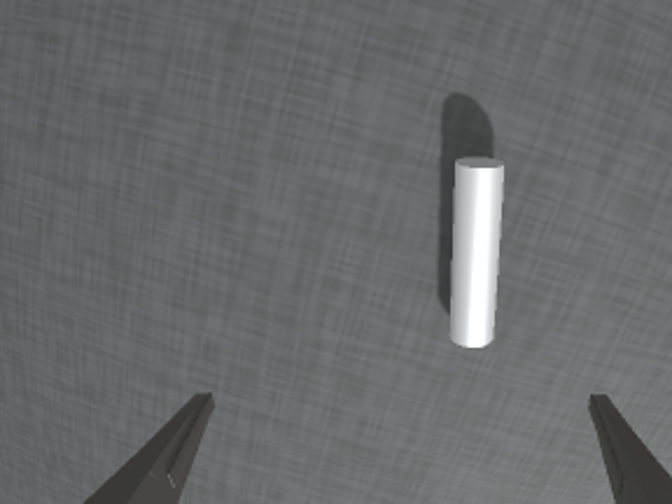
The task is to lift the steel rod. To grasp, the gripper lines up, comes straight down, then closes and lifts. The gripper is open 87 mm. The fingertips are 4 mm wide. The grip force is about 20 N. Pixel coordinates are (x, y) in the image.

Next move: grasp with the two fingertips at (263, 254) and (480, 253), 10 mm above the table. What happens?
A finger hits the steel rod on the way in.
